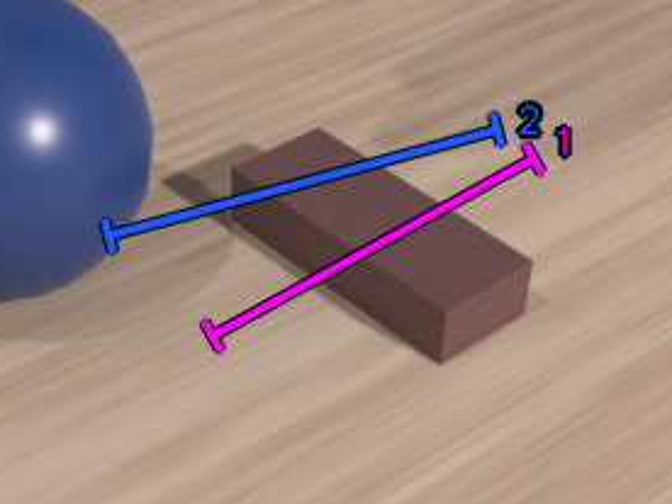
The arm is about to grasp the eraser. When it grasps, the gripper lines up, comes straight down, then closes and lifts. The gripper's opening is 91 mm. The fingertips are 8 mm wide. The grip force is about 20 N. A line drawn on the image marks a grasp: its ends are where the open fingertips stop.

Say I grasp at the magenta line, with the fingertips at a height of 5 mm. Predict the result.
It's held firmly, and lifts cleanly.
